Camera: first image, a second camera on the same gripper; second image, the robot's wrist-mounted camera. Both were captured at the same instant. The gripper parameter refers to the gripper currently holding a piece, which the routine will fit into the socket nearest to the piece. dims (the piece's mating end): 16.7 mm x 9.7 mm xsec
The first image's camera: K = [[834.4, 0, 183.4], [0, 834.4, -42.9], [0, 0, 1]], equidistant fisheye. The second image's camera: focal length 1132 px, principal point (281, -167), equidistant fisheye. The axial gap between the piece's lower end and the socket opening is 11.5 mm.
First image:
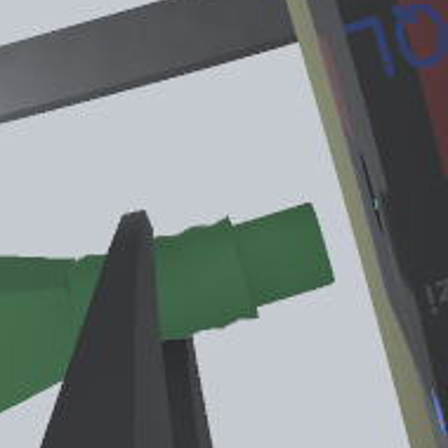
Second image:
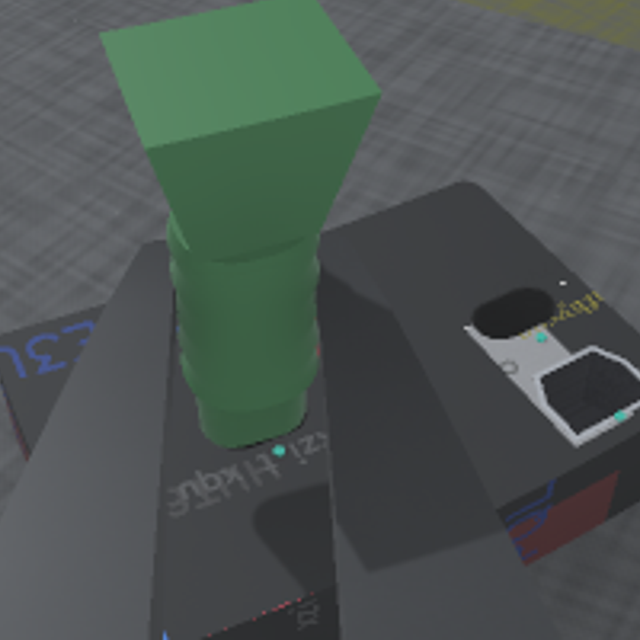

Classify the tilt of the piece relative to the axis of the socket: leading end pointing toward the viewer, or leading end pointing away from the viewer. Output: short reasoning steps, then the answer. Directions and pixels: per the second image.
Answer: If it were straight, the piece would be seen about 39° from end-on
It's seen about 35° from end-on
Its rear end leans 39 - 35 = 4° toward the viewer, so its leading end points away from the viewer
=> away

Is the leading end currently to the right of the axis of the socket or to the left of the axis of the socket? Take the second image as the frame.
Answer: left

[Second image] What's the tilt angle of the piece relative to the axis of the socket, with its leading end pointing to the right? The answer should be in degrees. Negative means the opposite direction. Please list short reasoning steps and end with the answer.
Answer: Leading end at (252, 418)
50 mm back along its center line: (240, 191)
If it were straight, that would be at (234, 174)
The difference has a component of 5.0 px to the right
At about 7.84 px/mm, that's 5.0 / 7.84 = 0.6 mm
Its rear end leans asin(0.6 / 50) = 1° that way, so its leading end points to the left
=> -1

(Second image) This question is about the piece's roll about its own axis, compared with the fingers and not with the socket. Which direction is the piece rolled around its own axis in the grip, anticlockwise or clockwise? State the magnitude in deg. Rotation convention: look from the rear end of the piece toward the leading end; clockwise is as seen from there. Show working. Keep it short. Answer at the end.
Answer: Across its leading end, its midline runs from (204, 431) to (300, 404)
Square in the fingers, that would run from (202, 419) to (303, 416)
So it's rolled about 18° anticlockwise
=> 18 degrees anticlockwise

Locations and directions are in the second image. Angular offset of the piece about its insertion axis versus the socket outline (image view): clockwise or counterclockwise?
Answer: clockwise

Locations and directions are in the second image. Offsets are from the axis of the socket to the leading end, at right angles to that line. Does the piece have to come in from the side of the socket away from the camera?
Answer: No
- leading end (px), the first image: (323, 242)
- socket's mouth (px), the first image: (371, 194)
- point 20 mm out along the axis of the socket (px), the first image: (272, 222)
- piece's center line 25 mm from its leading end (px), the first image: (192, 281)
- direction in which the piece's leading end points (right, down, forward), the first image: [0.96, -0.29, 0.00]
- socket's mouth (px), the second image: (258, 419)
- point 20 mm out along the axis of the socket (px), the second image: (252, 340)
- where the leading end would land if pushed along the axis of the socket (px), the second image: (256, 461)
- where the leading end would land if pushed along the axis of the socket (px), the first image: (383, 225)

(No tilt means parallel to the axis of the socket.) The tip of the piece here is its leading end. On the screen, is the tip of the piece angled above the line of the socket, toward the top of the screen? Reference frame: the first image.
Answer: Yes
